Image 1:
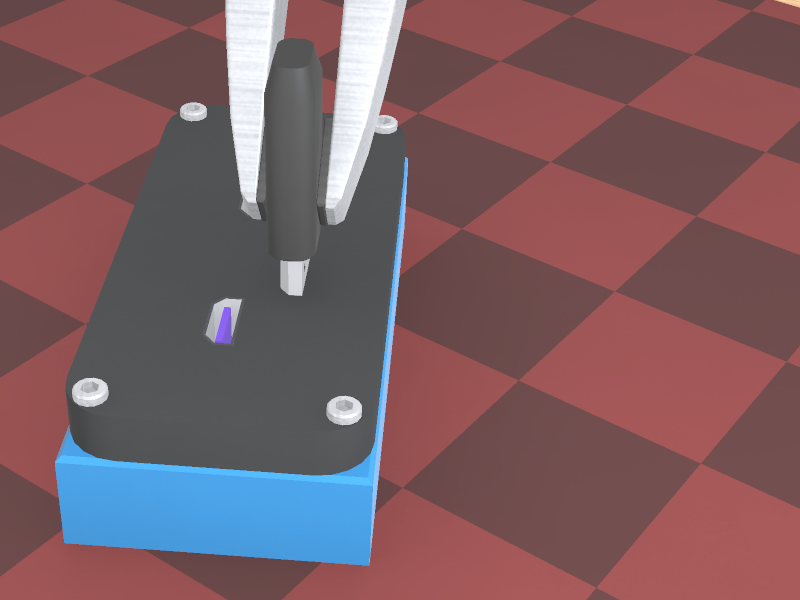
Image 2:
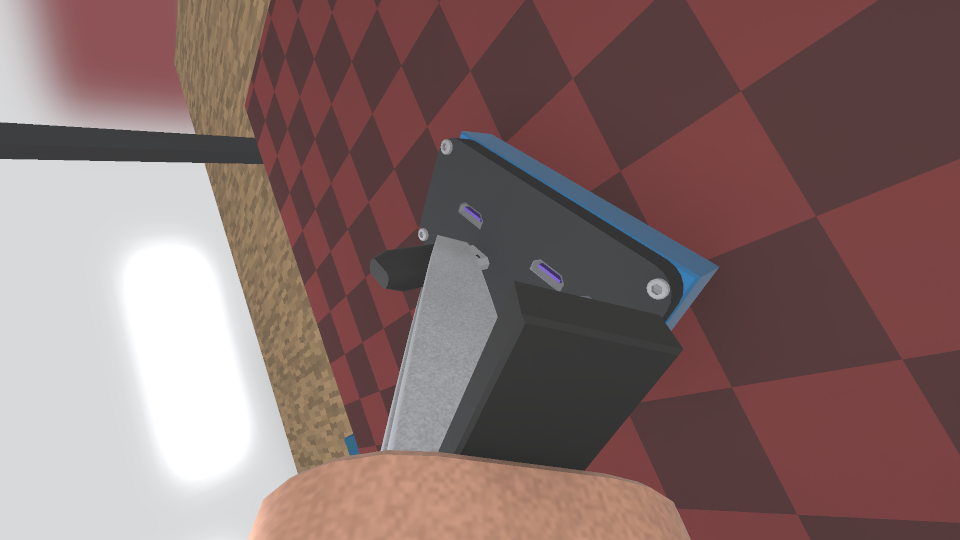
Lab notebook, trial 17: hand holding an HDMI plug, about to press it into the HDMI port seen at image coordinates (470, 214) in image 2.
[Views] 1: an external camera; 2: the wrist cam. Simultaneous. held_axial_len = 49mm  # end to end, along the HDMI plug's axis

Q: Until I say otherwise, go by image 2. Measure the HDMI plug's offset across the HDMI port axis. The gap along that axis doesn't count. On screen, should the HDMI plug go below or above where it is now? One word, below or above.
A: above
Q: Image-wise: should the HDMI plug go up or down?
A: Up
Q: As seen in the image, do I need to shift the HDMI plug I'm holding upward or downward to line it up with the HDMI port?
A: upward
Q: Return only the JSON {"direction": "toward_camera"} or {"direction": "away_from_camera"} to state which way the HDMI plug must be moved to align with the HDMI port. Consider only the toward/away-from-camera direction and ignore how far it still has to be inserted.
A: {"direction": "away_from_camera"}
